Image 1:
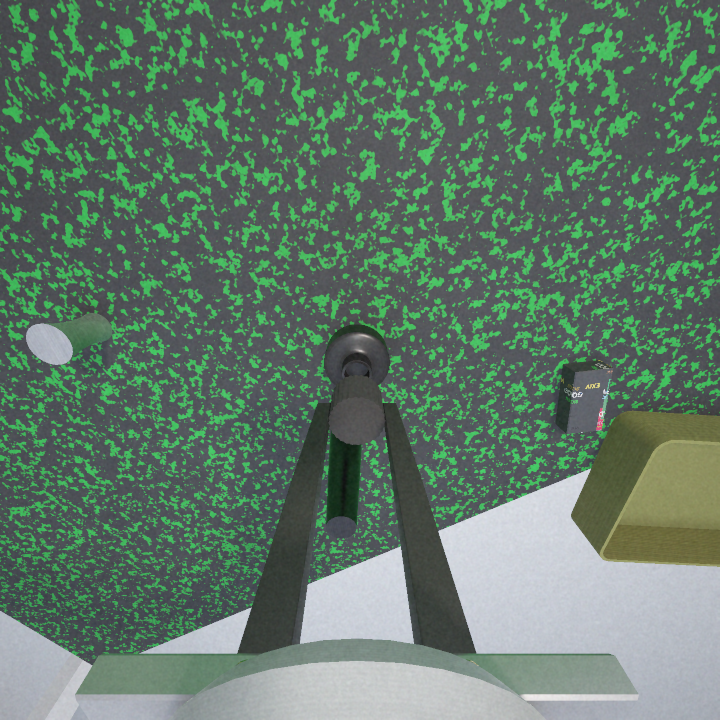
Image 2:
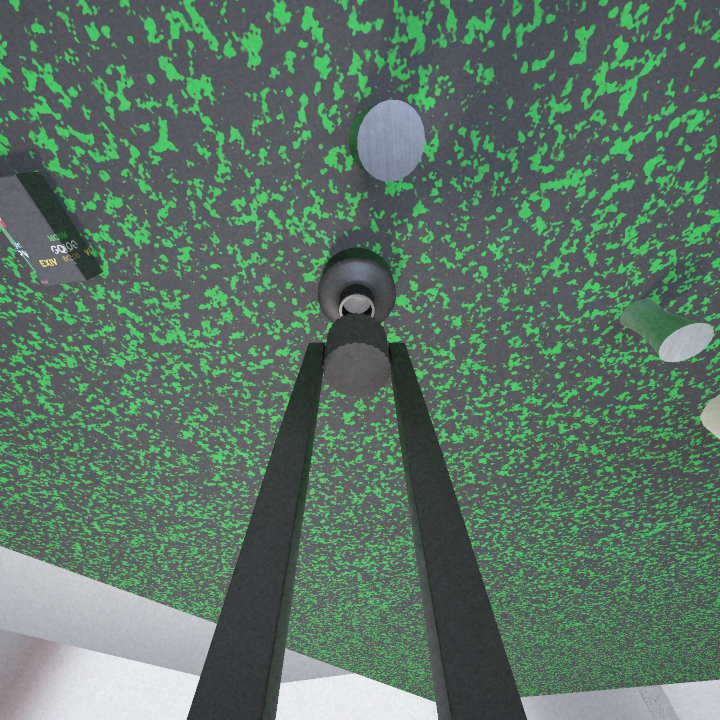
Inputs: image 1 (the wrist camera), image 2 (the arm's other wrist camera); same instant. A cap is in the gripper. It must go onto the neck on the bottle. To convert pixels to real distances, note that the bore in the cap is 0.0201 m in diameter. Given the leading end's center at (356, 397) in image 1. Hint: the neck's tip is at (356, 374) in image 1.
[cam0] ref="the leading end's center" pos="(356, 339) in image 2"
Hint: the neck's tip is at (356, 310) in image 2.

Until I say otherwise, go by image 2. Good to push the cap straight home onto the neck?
Yes. It's lined up and straight, so push it straight on.
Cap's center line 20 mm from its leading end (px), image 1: (356, 418)
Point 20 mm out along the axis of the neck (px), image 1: (356, 390)
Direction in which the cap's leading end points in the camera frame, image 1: [0.00, -0.37, 0.93]
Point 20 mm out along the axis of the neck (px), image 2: (356, 331)
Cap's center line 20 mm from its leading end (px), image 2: (356, 367)
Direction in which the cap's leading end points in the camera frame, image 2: [0.00, -0.58, 0.82]
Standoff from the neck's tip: 26.8 mm
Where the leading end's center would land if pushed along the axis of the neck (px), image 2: (356, 310)
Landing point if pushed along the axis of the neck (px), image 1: (356, 374)
